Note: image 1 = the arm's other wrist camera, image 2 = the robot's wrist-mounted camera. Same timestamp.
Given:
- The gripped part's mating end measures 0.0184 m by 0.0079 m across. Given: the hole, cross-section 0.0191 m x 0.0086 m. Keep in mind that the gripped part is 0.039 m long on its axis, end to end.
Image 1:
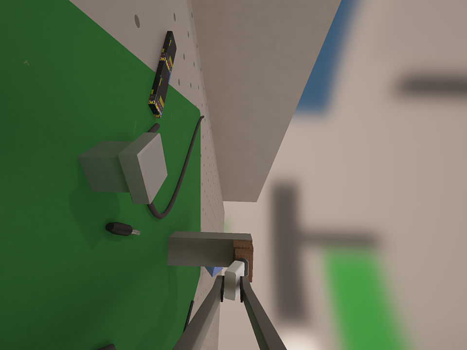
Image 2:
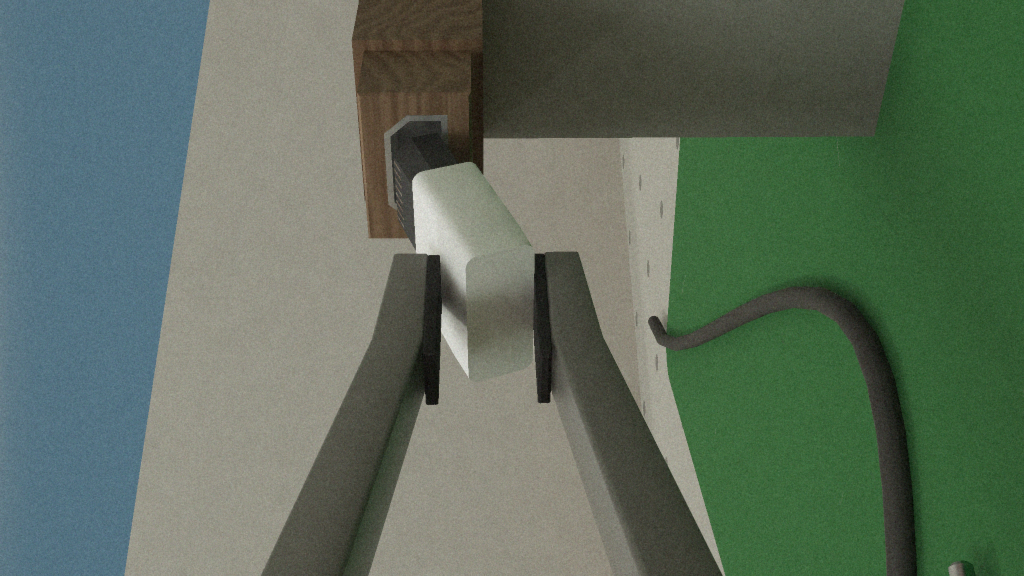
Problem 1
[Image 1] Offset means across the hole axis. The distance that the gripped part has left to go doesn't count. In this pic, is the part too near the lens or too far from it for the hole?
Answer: Too near

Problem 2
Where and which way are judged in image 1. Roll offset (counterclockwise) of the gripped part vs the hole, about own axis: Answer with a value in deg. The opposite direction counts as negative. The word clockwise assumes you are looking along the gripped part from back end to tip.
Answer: 0

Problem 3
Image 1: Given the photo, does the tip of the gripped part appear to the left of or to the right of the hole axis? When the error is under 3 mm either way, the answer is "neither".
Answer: neither

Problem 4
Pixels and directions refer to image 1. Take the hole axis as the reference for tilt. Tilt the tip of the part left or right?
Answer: Left

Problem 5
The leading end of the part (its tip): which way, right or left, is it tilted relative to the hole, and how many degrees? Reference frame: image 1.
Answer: Right, 20°

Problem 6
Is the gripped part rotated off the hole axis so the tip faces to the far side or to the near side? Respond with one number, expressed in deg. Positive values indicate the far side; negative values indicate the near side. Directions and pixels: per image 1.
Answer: 3
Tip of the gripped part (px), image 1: (243, 267)
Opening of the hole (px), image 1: (243, 268)
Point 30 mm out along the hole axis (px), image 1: (245, 283)
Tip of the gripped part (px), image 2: (417, 182)
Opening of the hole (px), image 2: (417, 169)
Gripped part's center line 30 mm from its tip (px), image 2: (479, 281)
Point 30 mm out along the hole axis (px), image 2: (409, 274)
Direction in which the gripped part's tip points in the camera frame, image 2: [-0.37, -0.57, 0.73]
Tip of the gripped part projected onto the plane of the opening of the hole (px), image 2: (417, 178)
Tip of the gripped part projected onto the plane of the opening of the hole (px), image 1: (243, 266)
